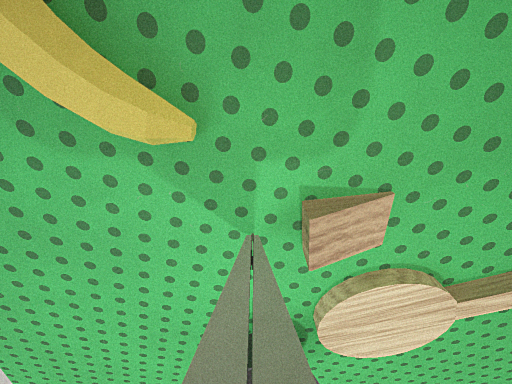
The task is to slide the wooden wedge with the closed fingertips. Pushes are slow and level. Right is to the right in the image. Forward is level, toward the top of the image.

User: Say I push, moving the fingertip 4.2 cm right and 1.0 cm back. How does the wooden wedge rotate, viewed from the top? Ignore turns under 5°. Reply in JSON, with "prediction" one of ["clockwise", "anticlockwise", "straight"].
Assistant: {"prediction": "anticlockwise"}

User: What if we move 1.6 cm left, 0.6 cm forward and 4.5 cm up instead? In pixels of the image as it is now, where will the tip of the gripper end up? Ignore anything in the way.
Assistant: [213, 305]

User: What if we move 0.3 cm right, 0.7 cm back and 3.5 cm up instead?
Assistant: [257, 302]
